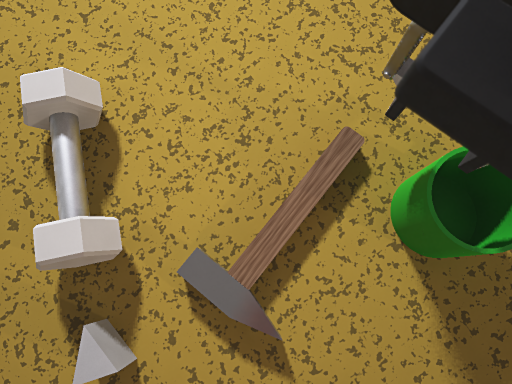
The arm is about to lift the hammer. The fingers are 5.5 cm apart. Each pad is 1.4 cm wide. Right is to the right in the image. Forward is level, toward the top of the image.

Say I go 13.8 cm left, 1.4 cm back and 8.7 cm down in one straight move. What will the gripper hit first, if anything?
The mug
